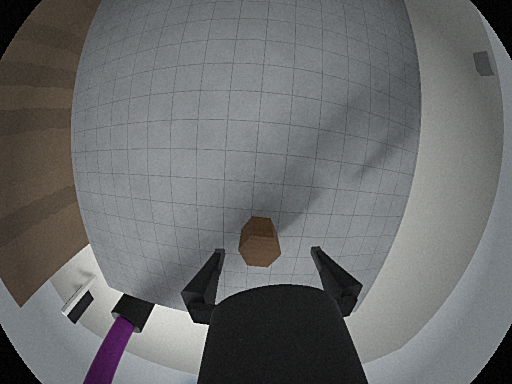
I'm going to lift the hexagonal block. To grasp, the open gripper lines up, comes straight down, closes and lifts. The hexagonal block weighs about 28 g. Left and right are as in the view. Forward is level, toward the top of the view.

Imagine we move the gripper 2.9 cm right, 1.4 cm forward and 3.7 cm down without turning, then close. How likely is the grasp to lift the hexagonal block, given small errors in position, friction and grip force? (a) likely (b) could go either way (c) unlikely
c
